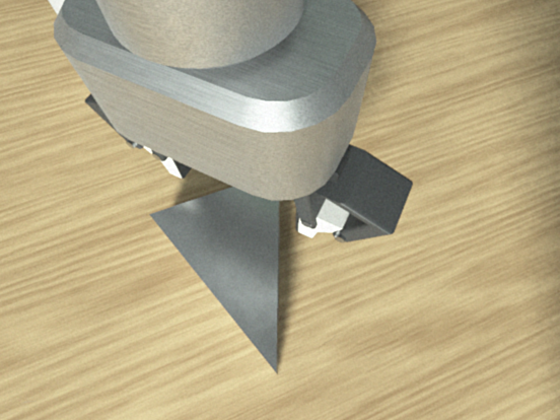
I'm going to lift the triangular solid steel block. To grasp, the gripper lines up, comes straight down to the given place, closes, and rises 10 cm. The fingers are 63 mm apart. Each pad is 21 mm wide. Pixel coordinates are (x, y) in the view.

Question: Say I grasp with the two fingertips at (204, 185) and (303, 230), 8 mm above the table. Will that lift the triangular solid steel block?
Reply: No
